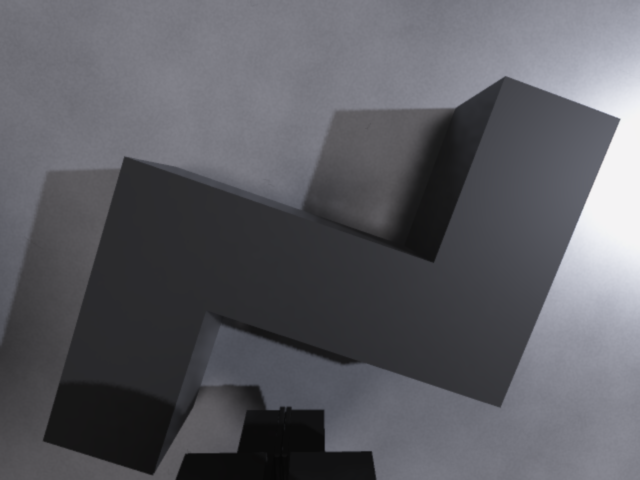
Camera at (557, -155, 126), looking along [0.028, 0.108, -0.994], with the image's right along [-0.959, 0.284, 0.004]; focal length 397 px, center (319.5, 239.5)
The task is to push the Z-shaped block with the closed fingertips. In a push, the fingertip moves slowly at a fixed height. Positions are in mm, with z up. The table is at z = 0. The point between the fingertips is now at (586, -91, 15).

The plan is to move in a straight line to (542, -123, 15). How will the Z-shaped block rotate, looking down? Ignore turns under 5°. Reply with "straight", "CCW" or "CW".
CCW

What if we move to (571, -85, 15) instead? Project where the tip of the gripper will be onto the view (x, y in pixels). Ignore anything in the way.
(341, 437)
